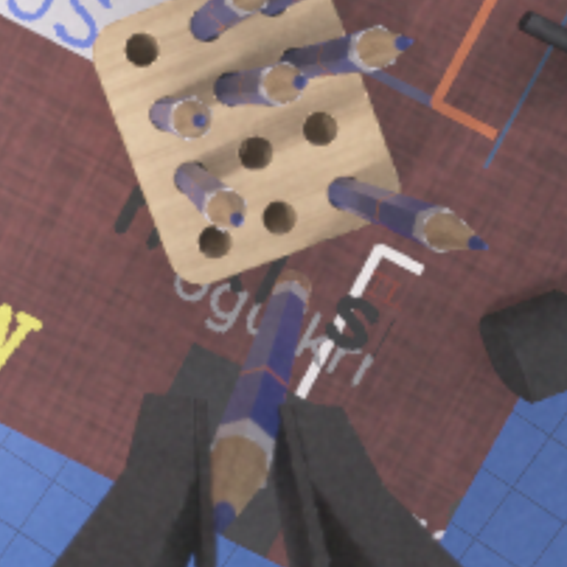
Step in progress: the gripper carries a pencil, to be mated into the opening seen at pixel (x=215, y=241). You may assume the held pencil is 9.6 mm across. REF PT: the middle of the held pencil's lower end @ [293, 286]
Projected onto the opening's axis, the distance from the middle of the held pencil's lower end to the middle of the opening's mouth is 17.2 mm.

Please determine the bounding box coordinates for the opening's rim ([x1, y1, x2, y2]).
[198, 225, 232, 258]
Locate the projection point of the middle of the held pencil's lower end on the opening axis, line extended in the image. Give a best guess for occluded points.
[223, 252]
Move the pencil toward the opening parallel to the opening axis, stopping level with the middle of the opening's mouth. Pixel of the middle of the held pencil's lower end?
[280, 273]
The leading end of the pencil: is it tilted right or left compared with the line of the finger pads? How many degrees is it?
12° right
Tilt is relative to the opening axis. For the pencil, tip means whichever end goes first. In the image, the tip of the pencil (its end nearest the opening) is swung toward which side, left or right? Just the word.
right
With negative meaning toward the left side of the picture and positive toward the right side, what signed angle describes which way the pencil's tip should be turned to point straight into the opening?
-17°
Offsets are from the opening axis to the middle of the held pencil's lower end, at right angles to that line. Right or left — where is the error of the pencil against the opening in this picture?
Right
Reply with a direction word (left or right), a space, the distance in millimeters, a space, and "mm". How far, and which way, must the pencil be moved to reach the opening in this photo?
left 19.7 mm
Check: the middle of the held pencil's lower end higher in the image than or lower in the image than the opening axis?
Lower
